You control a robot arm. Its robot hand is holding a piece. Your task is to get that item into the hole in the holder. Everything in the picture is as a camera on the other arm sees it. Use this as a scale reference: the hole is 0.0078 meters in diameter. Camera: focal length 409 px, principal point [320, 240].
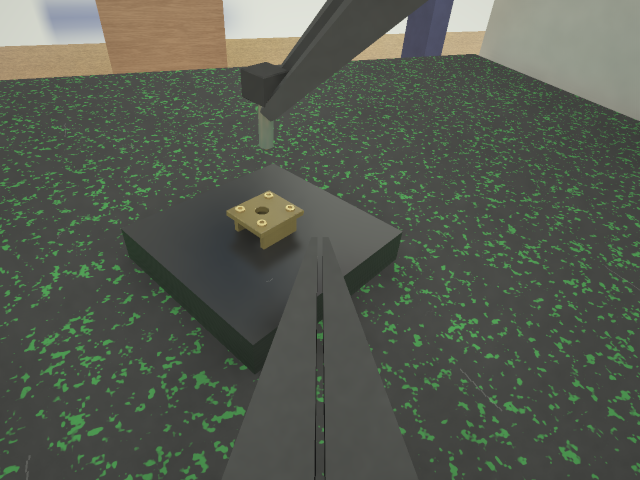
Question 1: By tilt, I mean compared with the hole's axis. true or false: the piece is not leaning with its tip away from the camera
false

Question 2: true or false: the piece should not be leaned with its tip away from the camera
true

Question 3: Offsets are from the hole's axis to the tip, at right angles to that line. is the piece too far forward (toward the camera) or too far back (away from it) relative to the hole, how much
too far forward, 2.7 mm

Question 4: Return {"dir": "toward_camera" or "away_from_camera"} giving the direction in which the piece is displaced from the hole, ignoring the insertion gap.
{"dir": "toward_camera"}

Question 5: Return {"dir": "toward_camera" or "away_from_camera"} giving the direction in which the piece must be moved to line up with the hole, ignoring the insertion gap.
{"dir": "away_from_camera"}

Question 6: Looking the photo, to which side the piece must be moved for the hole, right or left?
Left

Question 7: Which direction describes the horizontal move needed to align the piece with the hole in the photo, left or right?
Left
